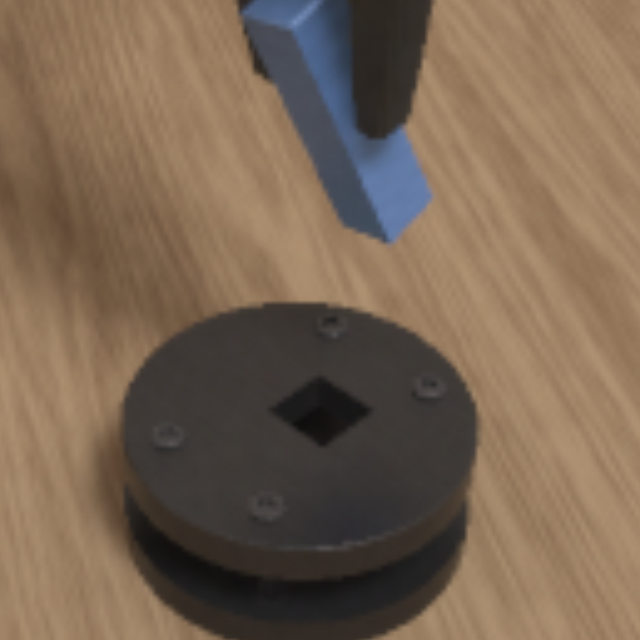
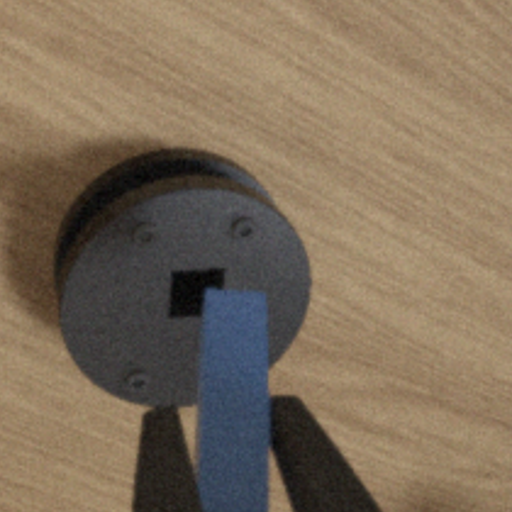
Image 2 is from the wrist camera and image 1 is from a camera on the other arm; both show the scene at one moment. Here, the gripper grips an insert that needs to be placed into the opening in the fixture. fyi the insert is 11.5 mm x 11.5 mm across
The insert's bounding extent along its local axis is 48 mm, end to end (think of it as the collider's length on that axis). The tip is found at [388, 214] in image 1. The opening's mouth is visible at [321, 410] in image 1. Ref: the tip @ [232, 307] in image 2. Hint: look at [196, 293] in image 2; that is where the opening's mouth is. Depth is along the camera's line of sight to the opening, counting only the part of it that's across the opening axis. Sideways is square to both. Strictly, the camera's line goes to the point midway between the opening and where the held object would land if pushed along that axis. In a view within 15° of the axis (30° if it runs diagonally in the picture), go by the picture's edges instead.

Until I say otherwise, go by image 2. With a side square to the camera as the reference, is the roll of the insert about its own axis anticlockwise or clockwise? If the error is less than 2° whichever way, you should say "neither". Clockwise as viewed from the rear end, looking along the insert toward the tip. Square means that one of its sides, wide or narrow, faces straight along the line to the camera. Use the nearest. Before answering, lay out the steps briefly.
Across its tip, its midline runs from [206, 306] to [258, 309]
Square to the camera, that would run from [206, 308] to [258, 307]
So it's rolled about 7° clockwise
Answer: clockwise
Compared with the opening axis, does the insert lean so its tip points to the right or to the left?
right
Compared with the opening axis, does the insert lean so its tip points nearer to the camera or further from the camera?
nearer
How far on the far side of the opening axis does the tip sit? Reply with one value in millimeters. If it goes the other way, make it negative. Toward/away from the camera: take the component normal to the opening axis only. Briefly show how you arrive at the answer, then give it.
Image 2: tip at [232, 307], opening at [196, 293]
Image 1: tip at [388, 214], opening at [321, 410]
Let g be the gap along the axis, d the offset away from image 2's camera, and s the offset to the right in image 2
s ≈ 5.8 mm
In image 2 it looks 5.5 mm out along the axis: 0.54 g + 0.84 d - 0.02 s = 5.5
In image 1 it looks 33.3 mm out along the axis: 0.73 g - 0.66 d - 0.2 s = 33.3
Solving: g = 33.7 mm, d = -15.0 mm
Answer: -15.0
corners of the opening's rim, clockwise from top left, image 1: [267, 410], [319, 374], [374, 410], [322, 448]
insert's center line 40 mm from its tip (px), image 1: [307, 36]
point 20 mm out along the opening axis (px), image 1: [324, 323]
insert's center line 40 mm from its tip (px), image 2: [229, 485]
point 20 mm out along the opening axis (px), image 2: [215, 338]
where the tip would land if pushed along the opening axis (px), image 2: [196, 233]
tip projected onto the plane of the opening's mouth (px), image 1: [378, 364]
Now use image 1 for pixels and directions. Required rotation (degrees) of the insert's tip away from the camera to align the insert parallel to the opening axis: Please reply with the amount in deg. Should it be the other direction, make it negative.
-7
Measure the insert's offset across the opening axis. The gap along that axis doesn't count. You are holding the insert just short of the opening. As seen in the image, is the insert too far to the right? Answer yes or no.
Yes
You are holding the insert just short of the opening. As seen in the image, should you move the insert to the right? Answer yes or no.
No
